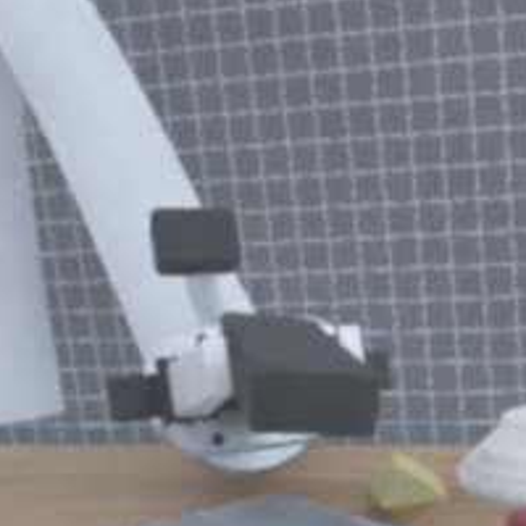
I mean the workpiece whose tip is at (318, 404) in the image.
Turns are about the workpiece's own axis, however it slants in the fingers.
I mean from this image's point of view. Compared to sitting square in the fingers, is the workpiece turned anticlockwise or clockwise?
Clockwise
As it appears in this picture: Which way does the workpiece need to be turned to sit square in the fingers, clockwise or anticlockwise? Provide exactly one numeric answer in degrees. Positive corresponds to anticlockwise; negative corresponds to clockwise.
+10.8
